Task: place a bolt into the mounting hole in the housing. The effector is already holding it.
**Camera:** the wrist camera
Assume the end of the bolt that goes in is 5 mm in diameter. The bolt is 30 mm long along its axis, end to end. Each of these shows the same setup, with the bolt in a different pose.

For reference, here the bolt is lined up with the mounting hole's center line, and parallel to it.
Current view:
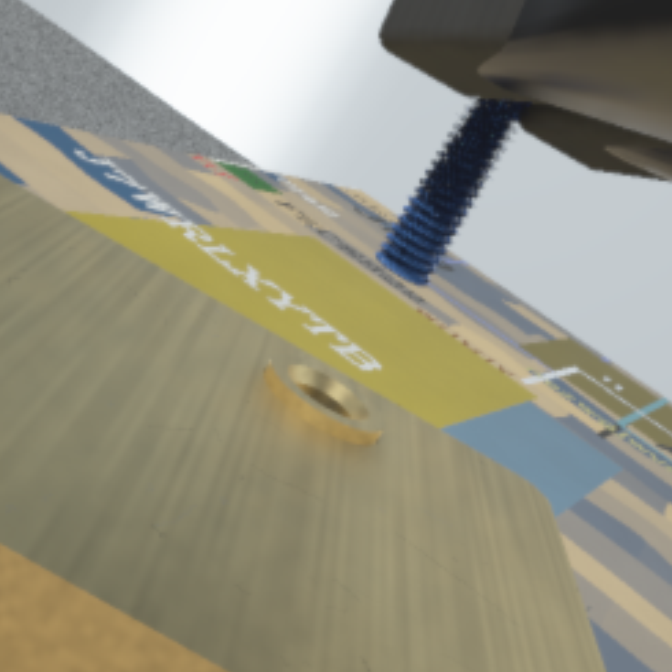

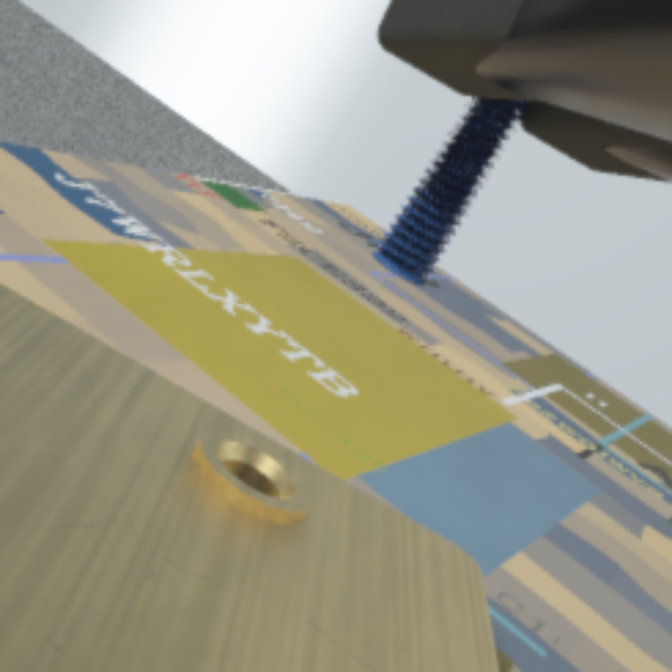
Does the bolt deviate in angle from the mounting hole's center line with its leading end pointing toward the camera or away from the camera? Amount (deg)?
Toward, 2 degrees
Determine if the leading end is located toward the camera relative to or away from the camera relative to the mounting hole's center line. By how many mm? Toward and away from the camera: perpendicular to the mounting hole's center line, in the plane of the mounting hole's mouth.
Toward, 2.3 mm
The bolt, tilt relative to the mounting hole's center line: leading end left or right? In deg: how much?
Left, 1 degree

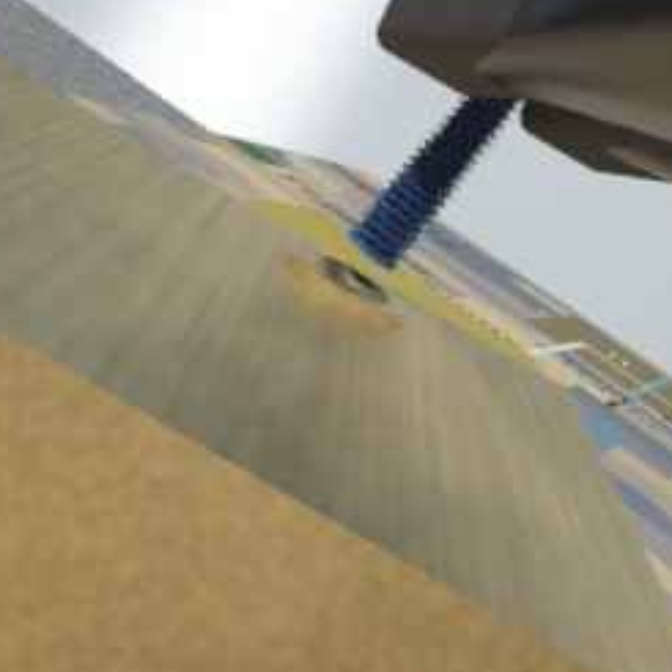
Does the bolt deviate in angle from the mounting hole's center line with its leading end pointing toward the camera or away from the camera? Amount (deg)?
Toward, 1 degree
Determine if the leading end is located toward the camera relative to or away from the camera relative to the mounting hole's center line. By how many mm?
Away, 2.3 mm
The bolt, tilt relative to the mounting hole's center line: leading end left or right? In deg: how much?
Left, 8 degrees

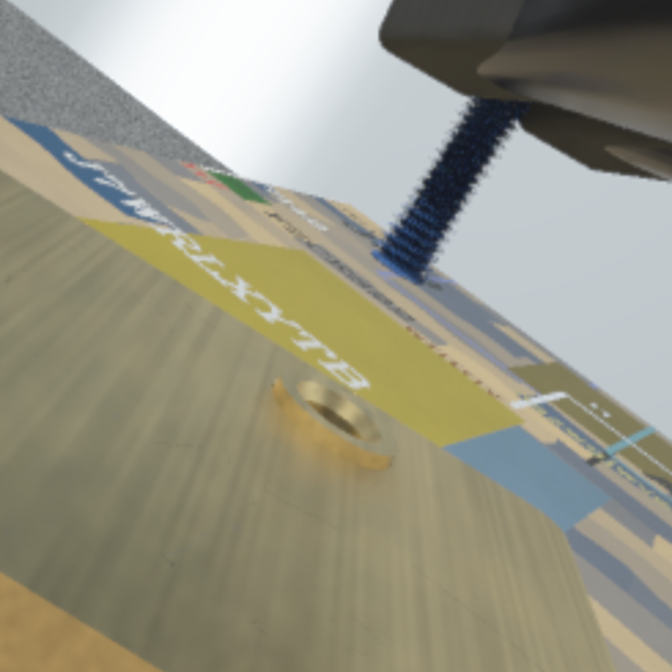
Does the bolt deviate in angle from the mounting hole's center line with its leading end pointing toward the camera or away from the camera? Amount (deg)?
Toward, 4 degrees
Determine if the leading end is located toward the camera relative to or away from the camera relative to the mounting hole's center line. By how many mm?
Away, 3.4 mm
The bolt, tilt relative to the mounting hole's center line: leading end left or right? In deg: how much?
Right, 1 degree

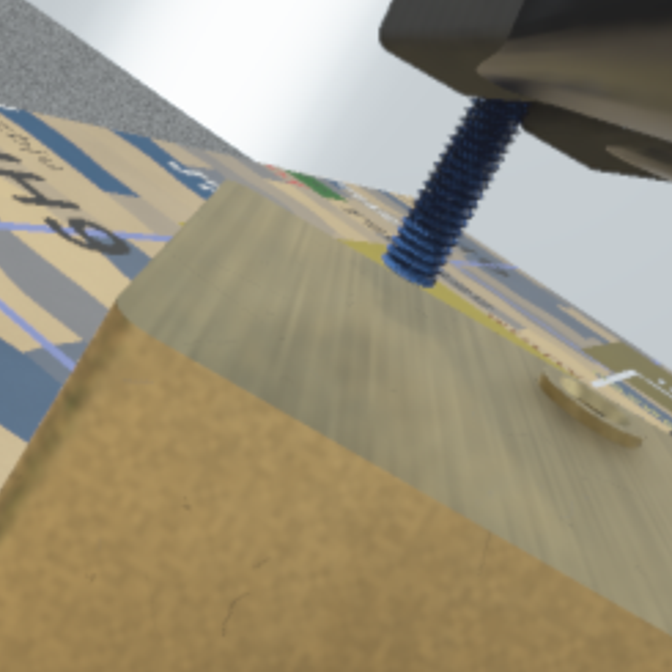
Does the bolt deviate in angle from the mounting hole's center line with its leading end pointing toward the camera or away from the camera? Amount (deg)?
Away, 4 degrees
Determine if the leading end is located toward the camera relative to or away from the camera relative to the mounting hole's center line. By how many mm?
Toward, 13.3 mm
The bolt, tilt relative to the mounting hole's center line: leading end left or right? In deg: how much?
Right, 1 degree

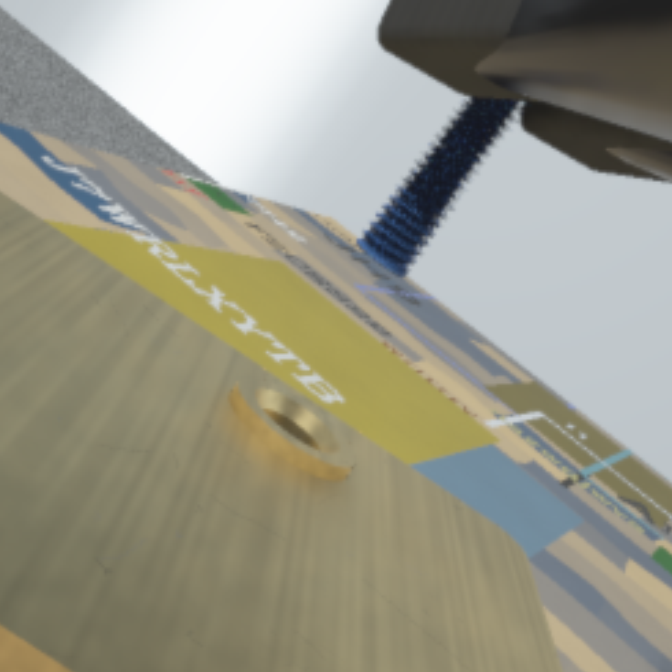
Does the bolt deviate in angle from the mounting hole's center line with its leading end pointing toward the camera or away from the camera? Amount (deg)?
Toward, 1 degree
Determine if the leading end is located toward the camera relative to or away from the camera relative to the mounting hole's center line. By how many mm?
Away, 5.8 mm
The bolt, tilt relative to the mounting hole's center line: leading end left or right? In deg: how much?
Left, 2 degrees

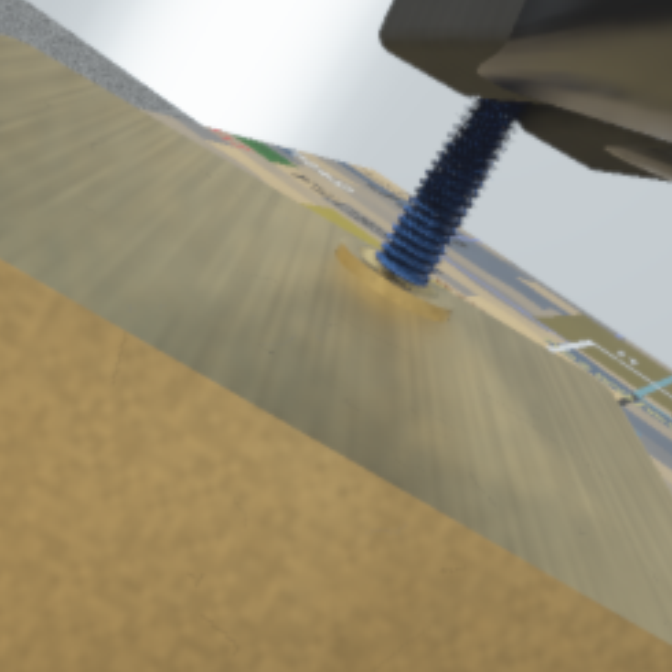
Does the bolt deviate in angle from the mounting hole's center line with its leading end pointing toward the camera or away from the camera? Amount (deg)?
0 degrees
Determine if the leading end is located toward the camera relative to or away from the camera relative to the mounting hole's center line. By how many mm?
Toward, 0.1 mm
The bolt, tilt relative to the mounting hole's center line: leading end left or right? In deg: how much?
0 degrees

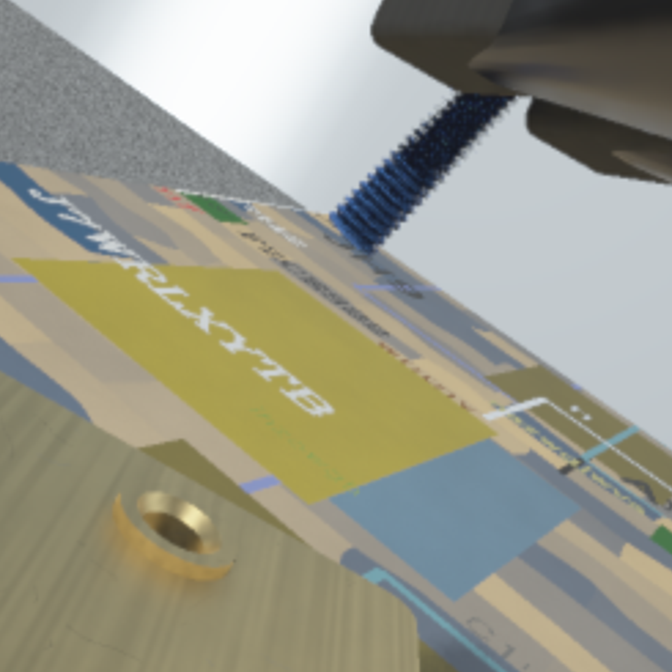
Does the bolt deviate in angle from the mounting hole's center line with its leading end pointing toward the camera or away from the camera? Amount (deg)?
0 degrees
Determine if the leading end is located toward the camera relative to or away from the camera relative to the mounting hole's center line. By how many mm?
Away, 0.1 mm
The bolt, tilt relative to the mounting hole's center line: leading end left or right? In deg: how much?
Left, 14 degrees
